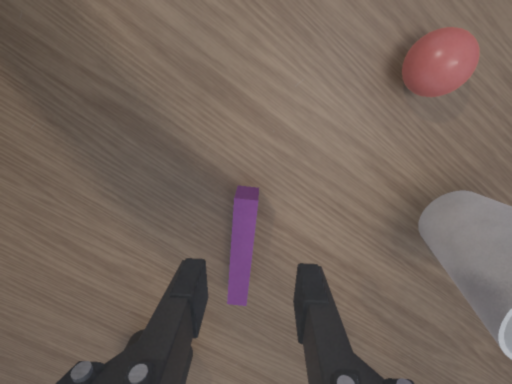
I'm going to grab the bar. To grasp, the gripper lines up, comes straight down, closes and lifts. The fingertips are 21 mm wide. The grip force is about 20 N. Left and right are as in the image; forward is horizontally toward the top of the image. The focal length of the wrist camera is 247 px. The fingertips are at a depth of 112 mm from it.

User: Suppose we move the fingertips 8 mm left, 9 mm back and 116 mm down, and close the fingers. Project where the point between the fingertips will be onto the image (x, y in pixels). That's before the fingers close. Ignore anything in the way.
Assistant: (249, 193)

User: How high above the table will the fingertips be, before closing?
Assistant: 18 mm

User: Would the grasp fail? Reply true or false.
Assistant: false

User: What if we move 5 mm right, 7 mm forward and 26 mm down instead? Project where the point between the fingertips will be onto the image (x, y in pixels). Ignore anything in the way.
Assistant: (262, 236)
